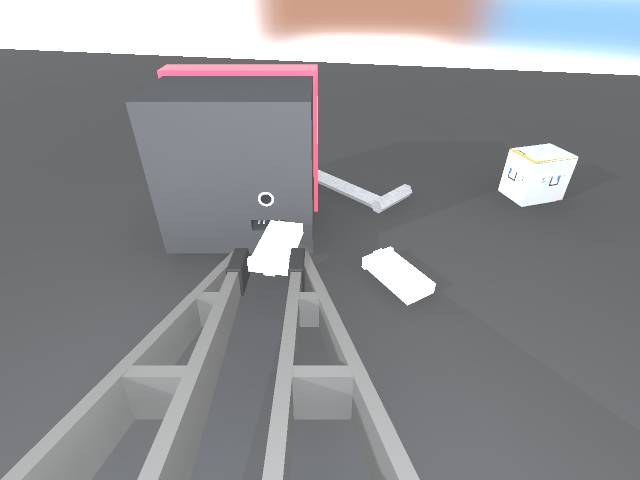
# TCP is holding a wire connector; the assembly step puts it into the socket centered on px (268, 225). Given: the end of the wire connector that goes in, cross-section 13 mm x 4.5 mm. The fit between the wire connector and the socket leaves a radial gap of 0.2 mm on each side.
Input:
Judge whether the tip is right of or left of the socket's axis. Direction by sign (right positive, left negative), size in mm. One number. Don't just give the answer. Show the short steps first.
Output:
Tip at (287, 226), socket at (268, 225)
Gap along the axis ≈ 1.2 mm
Pushed straight in, it lands at (287, 224)
Its miss has a component of 18.7 px right
Scale that way ≈ 2.53 px/mm
Offset = 18.7 / 2.53 = 7.4 mm
Answer: 7.4
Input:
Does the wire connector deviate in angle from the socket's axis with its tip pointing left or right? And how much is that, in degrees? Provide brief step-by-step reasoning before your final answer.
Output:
Tip at (287, 226)
20 mm back along its center line: (273, 256)
If it were straight, that would be at (283, 256)
The difference has a component of 9.8 px left
At about 2.84 px/mm, that's 9.8 / 2.84 = 3.5 mm
Its rear end leans asin(3.5 / 20) = 10° that way, so its tip points right
Answer: Right, 10°
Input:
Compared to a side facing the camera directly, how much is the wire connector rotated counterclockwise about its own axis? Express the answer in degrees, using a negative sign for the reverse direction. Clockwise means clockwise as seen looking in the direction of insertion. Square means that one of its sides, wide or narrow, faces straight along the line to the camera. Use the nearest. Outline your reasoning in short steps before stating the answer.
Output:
Across its tip, its midline runs from (271, 224) to (303, 227)
Square to the camera, that would run from (272, 219) to (302, 233)
So it's rolled about 23° counterclockwise
Answer: 23
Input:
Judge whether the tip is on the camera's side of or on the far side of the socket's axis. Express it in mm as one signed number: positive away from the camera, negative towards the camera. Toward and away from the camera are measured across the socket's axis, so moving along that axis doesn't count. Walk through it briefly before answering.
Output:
Tip at (287, 226), socket at (268, 225)
Gap along the axis ≈ 1.2 mm
Pushed straight in, it lands at (287, 224)
Its miss has a component of 3.8 px towards the camera
Scale that way ≈ 2.11 px/mm
Offset = 3.8 / 2.11 = 1.8 mm
Answer: -1.8
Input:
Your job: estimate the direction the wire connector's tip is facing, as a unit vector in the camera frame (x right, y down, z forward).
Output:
[0.17, -0.55, 0.82]
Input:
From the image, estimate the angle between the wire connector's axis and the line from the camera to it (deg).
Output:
35°
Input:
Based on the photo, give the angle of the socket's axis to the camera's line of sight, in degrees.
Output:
33°
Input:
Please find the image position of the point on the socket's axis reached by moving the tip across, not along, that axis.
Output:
(268, 227)
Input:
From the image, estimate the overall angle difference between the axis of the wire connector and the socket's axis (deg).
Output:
10°
